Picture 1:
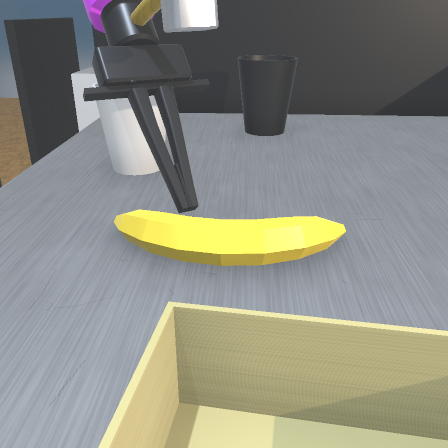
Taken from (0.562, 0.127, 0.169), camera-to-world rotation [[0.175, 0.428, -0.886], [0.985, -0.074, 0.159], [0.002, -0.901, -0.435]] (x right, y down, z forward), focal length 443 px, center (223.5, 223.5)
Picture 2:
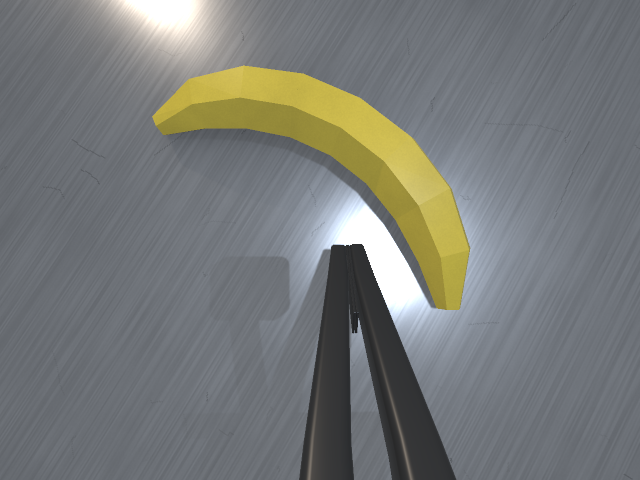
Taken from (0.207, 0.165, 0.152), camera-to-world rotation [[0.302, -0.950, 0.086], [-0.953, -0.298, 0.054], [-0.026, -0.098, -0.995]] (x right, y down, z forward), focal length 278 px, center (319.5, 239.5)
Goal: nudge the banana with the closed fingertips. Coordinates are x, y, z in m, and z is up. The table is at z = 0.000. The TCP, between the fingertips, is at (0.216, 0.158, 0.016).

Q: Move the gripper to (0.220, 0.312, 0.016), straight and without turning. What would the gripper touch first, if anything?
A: Nothing
